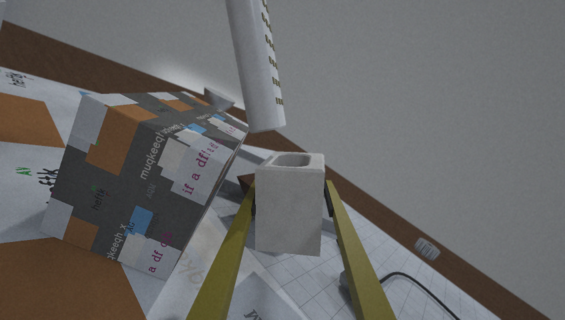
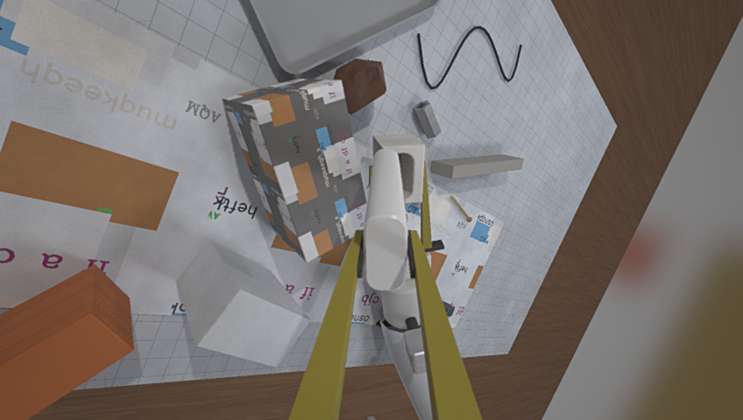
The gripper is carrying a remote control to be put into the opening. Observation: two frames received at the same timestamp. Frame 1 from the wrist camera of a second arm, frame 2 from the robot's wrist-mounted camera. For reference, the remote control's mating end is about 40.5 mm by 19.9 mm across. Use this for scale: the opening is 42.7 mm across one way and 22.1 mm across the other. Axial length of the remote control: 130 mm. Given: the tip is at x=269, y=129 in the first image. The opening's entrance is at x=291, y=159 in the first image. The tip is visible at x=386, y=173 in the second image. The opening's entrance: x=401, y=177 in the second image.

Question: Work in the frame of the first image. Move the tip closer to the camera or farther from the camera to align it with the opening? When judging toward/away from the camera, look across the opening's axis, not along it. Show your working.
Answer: The first image: tip at x=269, y=129, opening at x=291, y=159
The second image: tip at x=386, y=173, opening at x=401, y=177
Let g be the gap along the axis, d the offset away from the first image's camera, and s the offset to the right in the first image
s ≈ -15.2 mm
In the first image it looks 19.3 mm out along the axis: 0.98 g + 0.19 d + 0.01 s = 19.3
In the second image it looks -10.1 mm out along the axis: 0.38 g - 0.83 d + 0.42 s = -10.1
Solving: g = 17.4 mm, d = 12.5 mm
Answer: Closer
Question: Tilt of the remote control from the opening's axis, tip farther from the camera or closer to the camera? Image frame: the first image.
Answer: Closer
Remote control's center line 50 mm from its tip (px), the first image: x=255, y=51
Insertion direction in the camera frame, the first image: [-0.02, 0.98, 0.21]
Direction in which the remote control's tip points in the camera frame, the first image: [0.16, 0.97, 0.17]
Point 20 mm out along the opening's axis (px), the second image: x=406, y=184
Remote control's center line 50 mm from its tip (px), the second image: x=385, y=194
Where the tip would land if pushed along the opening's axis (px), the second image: x=382, y=167
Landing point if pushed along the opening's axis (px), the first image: x=269, y=155
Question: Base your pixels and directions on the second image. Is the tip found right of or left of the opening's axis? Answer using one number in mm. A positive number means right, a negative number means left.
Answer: -17.0
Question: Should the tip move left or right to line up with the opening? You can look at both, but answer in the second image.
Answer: Right
